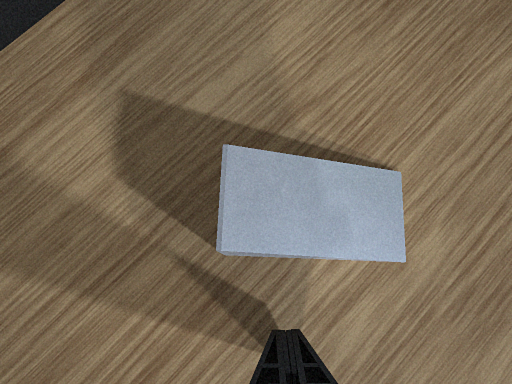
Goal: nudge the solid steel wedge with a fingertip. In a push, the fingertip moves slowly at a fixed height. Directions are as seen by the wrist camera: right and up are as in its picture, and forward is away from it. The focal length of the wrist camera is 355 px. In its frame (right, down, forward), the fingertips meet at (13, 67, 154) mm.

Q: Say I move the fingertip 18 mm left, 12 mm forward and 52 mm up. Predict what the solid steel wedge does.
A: It slides, and turns clockwise by about 25° (seen from above).

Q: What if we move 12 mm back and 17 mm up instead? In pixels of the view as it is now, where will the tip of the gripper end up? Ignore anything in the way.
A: (288, 315)

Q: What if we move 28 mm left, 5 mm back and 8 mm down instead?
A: (221, 368)
